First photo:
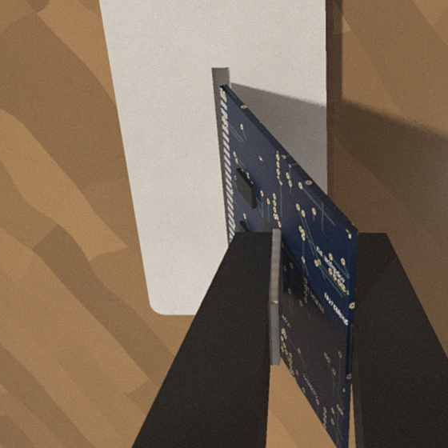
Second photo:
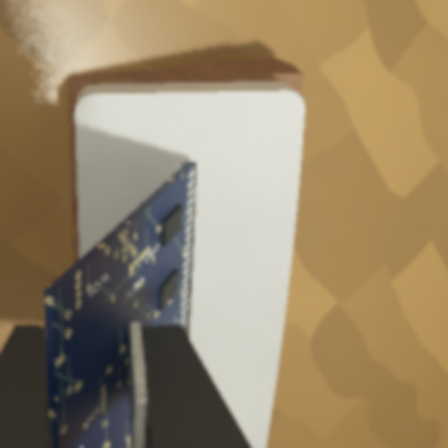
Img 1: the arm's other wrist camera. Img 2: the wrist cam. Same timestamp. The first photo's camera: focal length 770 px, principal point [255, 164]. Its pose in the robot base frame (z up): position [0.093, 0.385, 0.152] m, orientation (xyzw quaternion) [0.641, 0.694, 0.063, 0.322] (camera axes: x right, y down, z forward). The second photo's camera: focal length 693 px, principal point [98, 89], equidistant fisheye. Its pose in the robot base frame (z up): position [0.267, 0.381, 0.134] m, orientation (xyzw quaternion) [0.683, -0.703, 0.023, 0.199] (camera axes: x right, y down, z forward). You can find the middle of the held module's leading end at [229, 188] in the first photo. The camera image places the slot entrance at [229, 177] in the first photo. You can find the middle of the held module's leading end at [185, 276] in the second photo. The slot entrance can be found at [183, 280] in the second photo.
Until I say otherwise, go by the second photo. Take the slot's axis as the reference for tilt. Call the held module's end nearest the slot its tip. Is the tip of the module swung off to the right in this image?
Yes.
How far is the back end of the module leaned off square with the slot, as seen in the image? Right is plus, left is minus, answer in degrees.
-25°
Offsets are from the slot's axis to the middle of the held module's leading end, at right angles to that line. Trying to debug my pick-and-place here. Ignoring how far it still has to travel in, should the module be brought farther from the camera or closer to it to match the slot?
Farther
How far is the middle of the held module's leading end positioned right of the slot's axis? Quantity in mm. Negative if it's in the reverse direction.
1
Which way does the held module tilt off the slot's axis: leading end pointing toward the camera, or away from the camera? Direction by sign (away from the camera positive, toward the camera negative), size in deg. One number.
8
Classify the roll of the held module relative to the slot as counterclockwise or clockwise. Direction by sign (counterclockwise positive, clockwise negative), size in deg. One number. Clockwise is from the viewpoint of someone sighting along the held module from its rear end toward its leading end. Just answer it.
-1
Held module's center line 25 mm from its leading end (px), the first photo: [273, 249]
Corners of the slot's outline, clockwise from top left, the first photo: [211, 67], [229, 67], [245, 271], [230, 271]
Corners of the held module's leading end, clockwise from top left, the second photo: [188, 163], [195, 164], [182, 373], [175, 371]
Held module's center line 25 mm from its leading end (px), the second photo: [139, 335]
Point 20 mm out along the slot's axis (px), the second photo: [195, 331]
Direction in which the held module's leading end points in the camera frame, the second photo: [0.44, -0.21, 0.87]
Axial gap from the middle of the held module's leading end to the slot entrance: 2 mm
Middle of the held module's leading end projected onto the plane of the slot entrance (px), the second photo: [184, 272]
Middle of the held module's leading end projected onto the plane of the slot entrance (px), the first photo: [230, 184]
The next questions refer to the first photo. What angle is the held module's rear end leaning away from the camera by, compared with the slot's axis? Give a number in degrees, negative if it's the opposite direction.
-4
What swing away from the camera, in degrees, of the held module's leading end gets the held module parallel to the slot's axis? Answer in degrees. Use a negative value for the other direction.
-4
